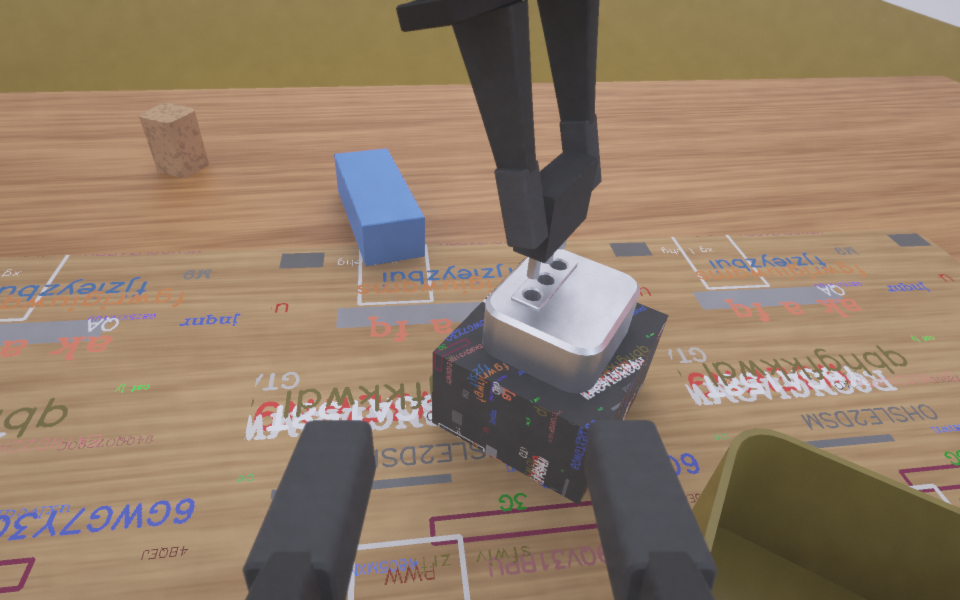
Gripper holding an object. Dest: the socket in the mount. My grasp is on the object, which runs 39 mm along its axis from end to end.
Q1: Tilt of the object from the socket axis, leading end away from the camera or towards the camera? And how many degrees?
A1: 0°
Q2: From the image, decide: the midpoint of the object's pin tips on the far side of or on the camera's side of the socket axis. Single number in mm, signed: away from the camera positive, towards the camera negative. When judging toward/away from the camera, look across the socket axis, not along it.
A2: 0.1
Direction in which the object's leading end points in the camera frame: [-0.06, 0.76, 0.65]
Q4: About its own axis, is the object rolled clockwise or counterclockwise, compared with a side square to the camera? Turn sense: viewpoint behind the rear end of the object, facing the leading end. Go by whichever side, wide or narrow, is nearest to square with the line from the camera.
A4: Clockwise
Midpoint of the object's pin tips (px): x=546, y=260
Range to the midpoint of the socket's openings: 23.1 cm
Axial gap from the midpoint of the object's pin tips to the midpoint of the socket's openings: 8.9 mm
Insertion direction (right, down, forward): [-0.06, 0.76, 0.65]
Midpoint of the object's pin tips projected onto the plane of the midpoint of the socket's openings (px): x=543, y=277
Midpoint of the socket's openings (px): x=546, y=278
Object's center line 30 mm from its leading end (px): x=557, y=193
